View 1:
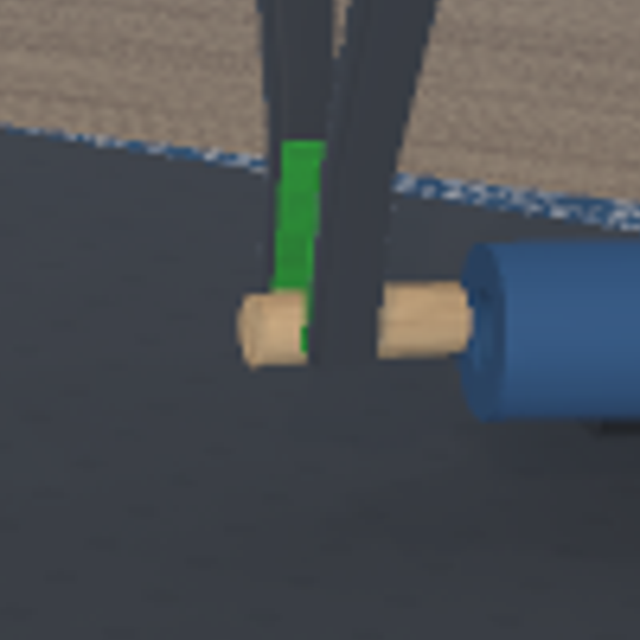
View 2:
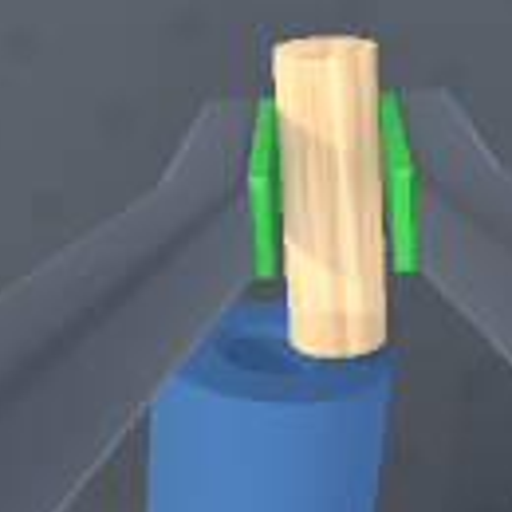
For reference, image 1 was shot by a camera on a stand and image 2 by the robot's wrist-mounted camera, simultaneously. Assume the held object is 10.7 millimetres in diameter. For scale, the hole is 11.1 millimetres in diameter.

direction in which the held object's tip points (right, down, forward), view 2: [0.05, 0.97, 0.26]
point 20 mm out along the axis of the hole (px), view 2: (287, 178)
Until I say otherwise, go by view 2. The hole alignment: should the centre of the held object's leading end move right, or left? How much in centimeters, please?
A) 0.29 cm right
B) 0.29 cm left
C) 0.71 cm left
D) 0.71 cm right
C
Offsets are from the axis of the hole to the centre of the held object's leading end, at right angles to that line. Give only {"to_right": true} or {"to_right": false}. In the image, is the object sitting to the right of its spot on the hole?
{"to_right": true}
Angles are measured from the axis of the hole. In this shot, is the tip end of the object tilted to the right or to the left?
It's tilted to the right.
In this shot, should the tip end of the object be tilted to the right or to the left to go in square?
It should be tilted to the left.
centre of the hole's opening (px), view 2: (273, 347)
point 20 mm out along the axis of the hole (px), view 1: (352, 332)
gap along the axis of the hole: 0.20 cm
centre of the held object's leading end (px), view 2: (338, 337)
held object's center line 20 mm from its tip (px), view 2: (330, 166)
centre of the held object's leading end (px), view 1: (455, 317)
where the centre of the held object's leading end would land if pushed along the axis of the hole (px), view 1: (468, 317)
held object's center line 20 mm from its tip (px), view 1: (333, 325)
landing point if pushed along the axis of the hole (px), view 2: (336, 352)
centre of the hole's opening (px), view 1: (481, 331)
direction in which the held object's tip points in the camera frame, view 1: [0.90, -0.01, 0.43]
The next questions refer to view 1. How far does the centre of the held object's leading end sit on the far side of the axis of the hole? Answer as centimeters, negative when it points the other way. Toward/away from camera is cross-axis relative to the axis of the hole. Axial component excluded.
0.68
